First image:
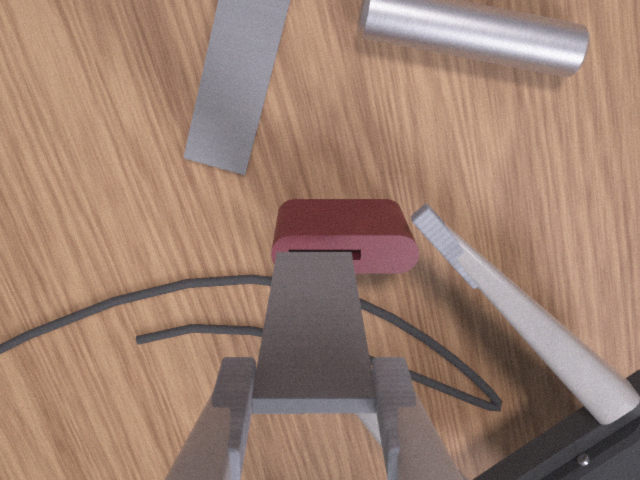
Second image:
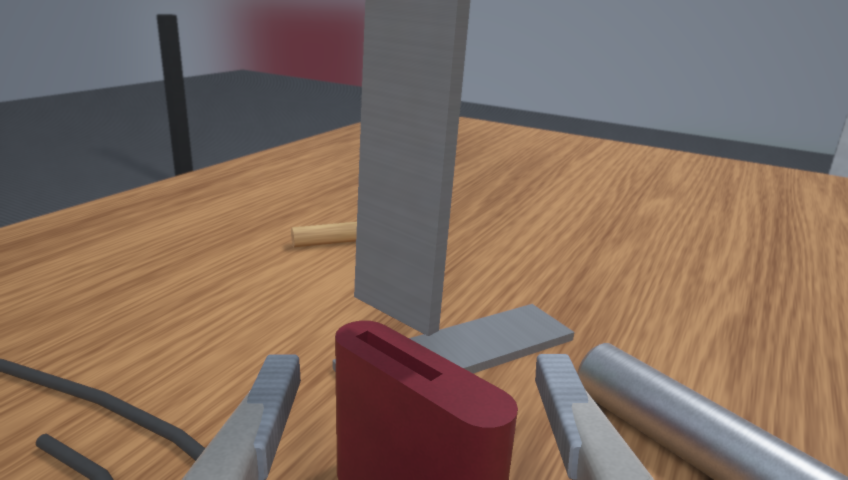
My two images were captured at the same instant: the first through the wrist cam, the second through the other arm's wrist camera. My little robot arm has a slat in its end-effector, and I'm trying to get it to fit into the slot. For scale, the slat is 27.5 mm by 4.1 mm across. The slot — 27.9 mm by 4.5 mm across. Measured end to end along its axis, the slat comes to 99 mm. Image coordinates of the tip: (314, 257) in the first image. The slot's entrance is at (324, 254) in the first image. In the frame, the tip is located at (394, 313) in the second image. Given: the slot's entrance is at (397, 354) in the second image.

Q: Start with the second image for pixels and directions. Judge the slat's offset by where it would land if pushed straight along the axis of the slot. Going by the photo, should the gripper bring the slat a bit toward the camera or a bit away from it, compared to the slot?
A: A bit toward the camera, 5 mm.

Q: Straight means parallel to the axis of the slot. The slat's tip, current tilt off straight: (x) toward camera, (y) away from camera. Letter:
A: x

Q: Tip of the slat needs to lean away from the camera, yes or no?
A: Yes

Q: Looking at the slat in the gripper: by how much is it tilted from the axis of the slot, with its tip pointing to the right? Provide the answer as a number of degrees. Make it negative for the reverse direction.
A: -2

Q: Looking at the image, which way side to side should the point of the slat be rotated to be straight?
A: Right

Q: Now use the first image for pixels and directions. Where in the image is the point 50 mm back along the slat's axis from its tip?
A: (314, 313)

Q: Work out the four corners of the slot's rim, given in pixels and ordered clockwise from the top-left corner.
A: (288, 249), (361, 249), (360, 260), (288, 260)

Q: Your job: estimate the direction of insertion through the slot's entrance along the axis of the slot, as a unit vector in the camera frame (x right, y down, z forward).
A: [-0.01, -0.35, 0.94]

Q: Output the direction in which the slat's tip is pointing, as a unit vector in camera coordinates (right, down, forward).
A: [-0.01, -0.31, 0.95]

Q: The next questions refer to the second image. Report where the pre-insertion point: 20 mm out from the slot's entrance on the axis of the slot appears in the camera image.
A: (399, 286)

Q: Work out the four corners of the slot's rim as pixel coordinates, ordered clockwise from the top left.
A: (355, 336), (367, 330), (442, 373), (430, 381)

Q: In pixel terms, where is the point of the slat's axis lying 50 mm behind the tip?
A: (407, 123)

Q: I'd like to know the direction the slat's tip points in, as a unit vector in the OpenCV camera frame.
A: [-0.07, 0.93, 0.36]

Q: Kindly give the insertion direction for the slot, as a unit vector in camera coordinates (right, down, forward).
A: [-0.05, 0.92, 0.39]

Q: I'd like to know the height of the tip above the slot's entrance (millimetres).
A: 9 mm

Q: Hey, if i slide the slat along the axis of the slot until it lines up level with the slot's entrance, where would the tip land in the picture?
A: (393, 344)

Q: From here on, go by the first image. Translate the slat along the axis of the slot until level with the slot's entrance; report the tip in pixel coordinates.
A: (314, 248)

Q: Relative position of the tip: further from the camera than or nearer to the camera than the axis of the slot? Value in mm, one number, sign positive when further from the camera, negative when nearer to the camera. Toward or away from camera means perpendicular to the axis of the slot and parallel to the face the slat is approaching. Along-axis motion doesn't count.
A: -3

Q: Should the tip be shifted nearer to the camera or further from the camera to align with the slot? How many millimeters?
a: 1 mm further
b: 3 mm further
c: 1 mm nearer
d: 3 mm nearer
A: b

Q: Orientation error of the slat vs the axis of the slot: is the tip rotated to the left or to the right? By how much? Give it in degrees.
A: 0 degrees
